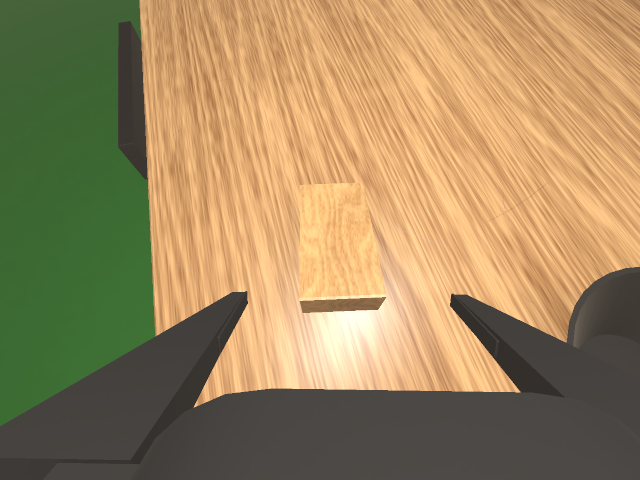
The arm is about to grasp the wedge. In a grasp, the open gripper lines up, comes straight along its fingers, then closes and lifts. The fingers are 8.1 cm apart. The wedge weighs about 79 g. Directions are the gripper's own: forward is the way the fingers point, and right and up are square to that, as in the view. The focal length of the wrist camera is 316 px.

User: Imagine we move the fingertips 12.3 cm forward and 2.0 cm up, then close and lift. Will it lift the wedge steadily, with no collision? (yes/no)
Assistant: no

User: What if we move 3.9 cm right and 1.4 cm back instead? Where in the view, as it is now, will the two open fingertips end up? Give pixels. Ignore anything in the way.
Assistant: (345, 314) and (574, 317)

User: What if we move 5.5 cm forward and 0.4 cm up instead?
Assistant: (270, 250) and (413, 251)

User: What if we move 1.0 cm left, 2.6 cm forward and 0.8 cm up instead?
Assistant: (239, 257) and (410, 259)

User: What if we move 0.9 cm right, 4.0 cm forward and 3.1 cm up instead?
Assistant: (282, 206) and (445, 207)
